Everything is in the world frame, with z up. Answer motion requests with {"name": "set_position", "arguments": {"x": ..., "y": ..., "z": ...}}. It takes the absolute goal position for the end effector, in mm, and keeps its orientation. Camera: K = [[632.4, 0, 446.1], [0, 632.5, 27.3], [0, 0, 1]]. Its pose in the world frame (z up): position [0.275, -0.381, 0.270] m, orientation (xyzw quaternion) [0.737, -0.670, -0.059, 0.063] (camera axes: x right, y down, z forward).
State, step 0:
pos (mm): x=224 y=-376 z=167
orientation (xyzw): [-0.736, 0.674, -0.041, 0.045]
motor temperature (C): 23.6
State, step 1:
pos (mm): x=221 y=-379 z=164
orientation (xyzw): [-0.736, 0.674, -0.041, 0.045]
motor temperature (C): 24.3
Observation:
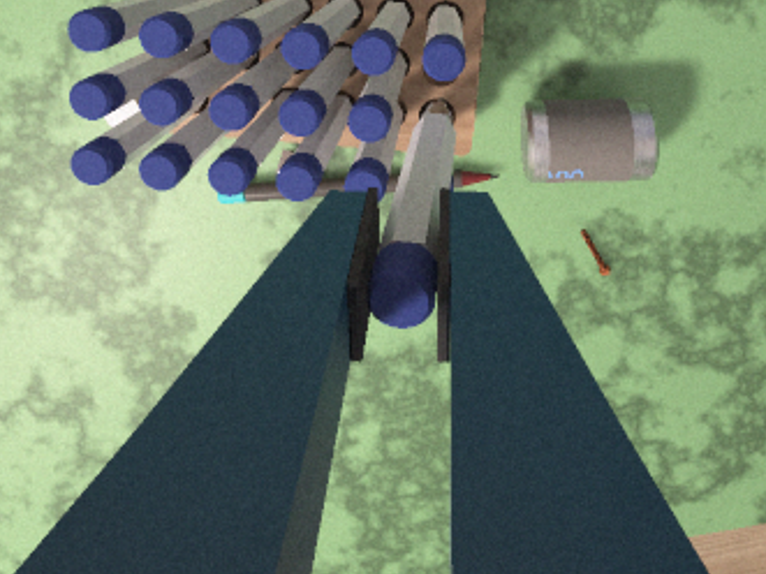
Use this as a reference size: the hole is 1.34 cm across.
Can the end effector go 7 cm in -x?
{"name": "set_position", "arguments": {"x": 151, "y": -379, "z": 164}}
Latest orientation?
[-0.736, 0.674, -0.041, 0.045]
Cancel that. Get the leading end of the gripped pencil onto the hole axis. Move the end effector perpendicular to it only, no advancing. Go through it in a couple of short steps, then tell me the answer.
Now at x=221 y=-379 z=164
Move by x=-2 y=0 z=0
x: 221 - 2 = 219
y: -379 + 0 = -379
z: 164 + 0 = 164
Answer: {"name": "set_position", "arguments": {"x": 219, "y": -379, "z": 164}}
